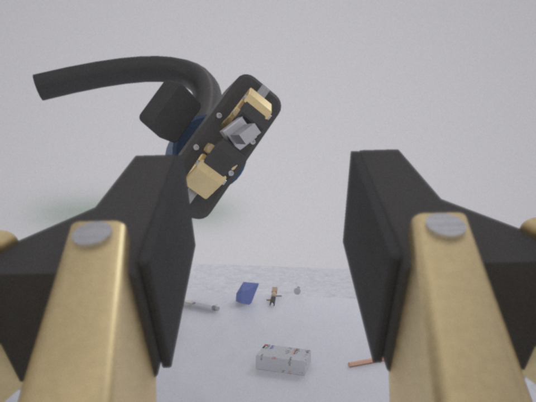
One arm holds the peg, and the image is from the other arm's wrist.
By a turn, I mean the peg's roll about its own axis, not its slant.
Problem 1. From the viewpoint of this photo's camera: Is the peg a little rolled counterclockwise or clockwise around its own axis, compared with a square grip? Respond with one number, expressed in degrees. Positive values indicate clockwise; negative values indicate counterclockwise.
16
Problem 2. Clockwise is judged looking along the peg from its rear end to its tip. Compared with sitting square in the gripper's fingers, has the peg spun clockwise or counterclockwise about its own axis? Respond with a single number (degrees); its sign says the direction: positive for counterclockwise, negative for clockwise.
16
